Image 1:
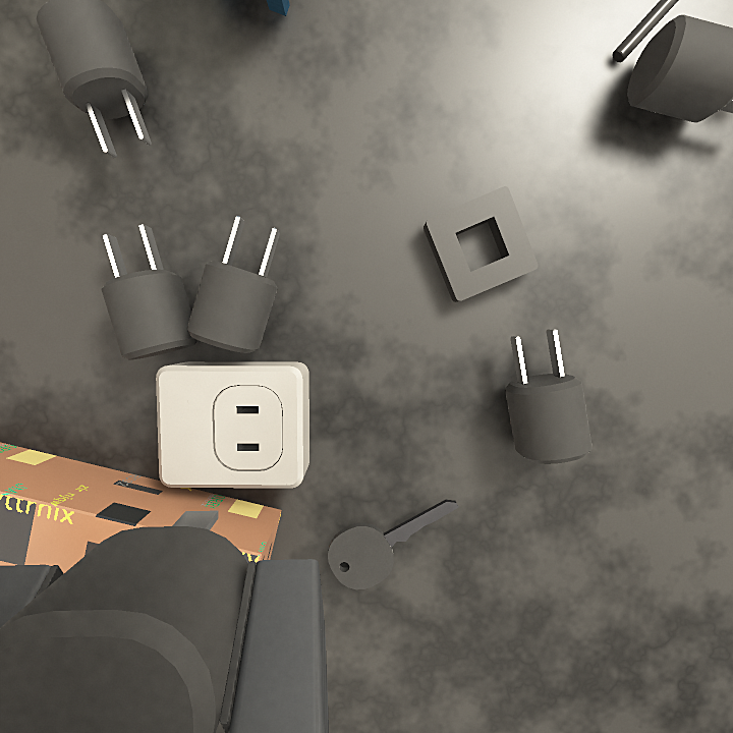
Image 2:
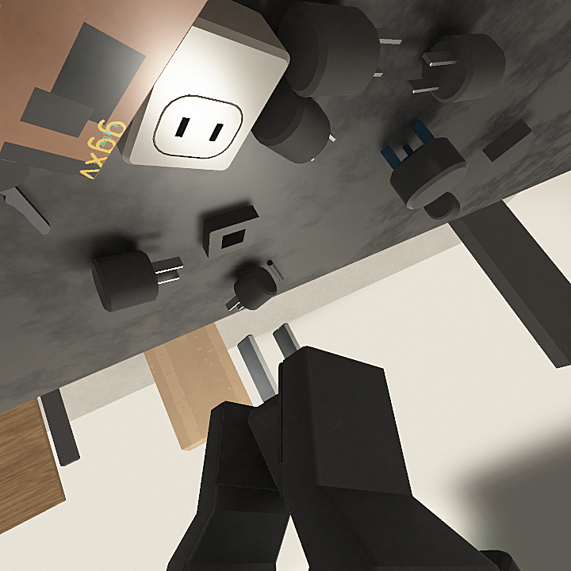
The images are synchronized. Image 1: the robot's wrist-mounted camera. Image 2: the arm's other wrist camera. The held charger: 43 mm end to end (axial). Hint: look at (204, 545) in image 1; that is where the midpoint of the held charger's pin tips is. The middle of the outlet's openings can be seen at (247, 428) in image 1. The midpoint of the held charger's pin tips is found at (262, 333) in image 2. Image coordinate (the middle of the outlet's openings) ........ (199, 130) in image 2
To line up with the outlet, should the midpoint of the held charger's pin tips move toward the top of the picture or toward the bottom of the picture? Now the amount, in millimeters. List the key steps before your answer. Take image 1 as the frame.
Tip at (204, 545), outlet at (247, 428)
Gap along the axis ≈ 69.5 mm
Pushed straight in, it lands at (272, 452)
Its miss has a component of 24.0 px toward the bottom of the picture
Scale that way ≈ 2.9 px/mm
Offset = 24.0 / 2.9 = 8.3 mm
So: Up, 8.3 mm

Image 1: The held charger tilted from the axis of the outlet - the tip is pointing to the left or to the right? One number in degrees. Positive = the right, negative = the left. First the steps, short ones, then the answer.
Tip at (204, 545)
30 mm back along its center line: (134, 645)
If it were straight, that would be at (129, 646)
The difference has a component of 5.3 px to the right
At about 7.44 px/mm, that's 5.3 / 7.44 = 0.7 mm
Its rear end leans asin(0.7 / 30) = 1° that way, so its tip points to the left
So: -1

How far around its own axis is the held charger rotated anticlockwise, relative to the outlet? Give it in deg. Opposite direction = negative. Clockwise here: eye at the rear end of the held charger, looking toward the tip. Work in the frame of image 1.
1

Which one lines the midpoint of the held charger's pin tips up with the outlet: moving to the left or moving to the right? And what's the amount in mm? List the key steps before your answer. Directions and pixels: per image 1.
Tip at (204, 545), outlet at (247, 428)
Gap along the axis ≈ 69.5 mm
Pushed straight in, it lands at (272, 452)
Its miss has a component of 24.1 px to the right
Scale that way ≈ 2.95 px/mm
Offset = 24.1 / 2.95 = 8.2 mm
So: Left, 8.2 mm
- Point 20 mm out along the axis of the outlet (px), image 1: (231, 442)
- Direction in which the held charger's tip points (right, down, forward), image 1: [-0.02, -0.08, 1.00]
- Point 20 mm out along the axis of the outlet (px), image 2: (225, 176)
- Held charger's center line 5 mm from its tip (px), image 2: (270, 349)
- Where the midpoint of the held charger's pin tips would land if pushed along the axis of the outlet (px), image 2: (168, 146)
